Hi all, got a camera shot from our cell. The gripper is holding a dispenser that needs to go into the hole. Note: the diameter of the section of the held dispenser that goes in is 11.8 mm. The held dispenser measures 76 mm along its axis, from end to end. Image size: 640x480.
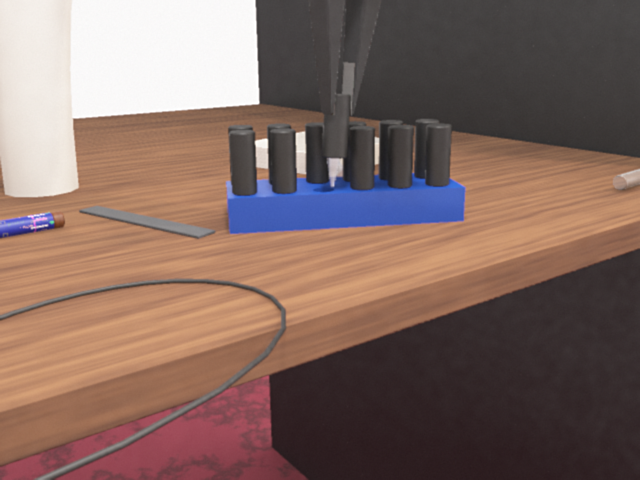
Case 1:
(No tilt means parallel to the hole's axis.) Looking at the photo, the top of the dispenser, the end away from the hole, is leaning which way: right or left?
right
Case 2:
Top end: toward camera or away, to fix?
toward
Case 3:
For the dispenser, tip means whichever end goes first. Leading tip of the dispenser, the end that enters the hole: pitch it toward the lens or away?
Away
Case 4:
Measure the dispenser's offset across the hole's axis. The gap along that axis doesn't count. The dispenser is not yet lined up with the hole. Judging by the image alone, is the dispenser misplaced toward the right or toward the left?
Toward the right
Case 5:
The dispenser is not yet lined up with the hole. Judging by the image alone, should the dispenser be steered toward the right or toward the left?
Toward the left
